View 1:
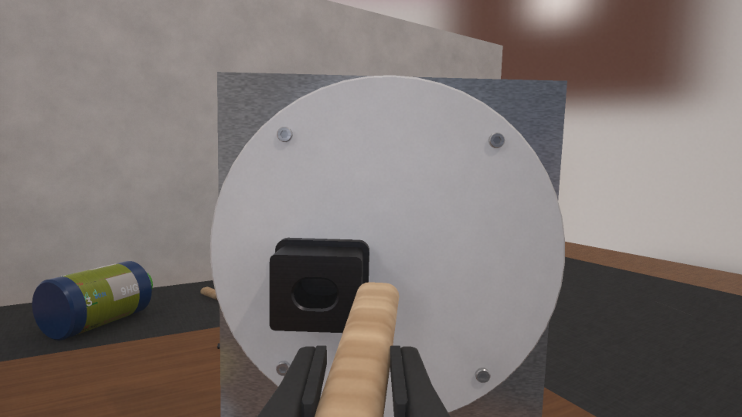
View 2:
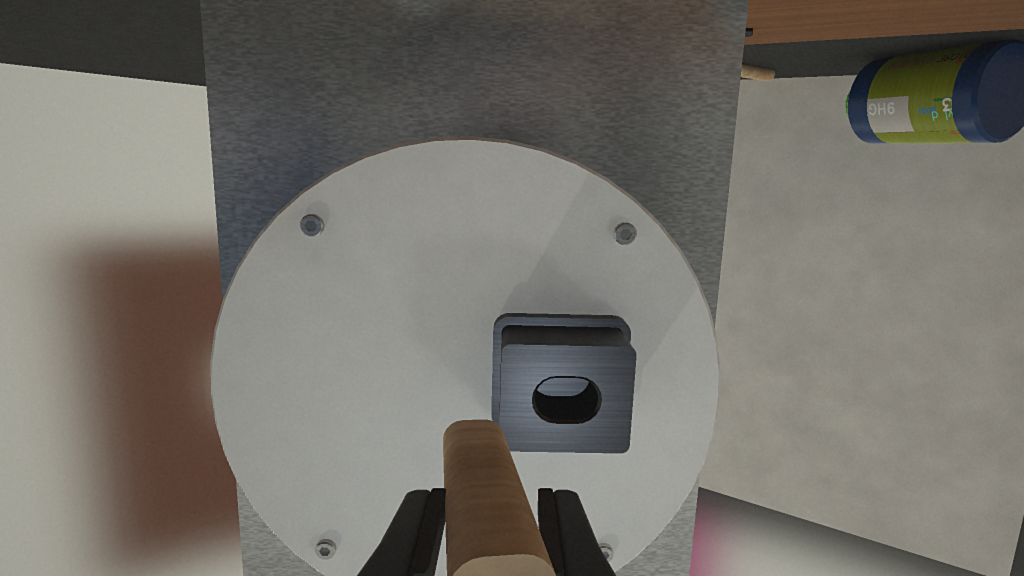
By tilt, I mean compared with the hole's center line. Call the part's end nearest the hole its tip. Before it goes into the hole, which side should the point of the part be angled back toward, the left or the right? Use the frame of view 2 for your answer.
It should be angled back toward the right.
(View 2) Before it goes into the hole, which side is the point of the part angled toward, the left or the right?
It's angled toward the left.
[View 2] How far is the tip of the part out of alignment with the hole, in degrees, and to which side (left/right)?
7 degrees, left
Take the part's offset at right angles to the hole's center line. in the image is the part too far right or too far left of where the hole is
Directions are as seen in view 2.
too far left
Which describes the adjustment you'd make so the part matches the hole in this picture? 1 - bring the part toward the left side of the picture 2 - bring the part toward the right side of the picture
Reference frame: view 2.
2
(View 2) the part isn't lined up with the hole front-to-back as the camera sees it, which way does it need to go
forward, toward the camera
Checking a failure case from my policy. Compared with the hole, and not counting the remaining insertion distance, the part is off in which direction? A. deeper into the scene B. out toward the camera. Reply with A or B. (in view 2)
A
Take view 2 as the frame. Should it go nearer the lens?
Yes
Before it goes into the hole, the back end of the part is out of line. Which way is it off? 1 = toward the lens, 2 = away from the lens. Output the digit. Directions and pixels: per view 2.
1
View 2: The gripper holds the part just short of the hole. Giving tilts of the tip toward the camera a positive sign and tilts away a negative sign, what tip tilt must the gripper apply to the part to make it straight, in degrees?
+9°
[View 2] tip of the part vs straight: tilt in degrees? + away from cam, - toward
+9°
